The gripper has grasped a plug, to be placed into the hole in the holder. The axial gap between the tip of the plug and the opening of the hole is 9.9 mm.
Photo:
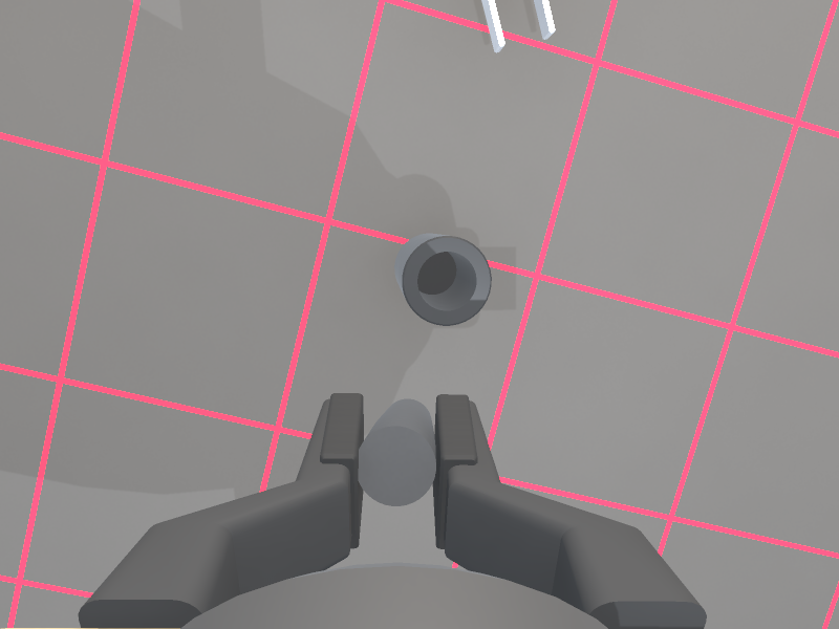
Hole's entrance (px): x=447, y=281
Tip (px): x=407, y=422
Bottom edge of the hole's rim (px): x=447, y=310
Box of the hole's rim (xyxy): [417, 251, 476, 310]
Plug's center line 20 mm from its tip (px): x=401, y=446
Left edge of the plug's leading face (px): x=383, y=422
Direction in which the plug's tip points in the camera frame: [0.04, -0.04, 1.00]
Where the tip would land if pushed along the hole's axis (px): x=405, y=409
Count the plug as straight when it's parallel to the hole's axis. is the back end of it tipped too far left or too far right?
left
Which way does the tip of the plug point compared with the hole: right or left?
Right
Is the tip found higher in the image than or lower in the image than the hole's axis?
Lower
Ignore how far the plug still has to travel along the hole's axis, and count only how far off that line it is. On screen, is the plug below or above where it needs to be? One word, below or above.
below
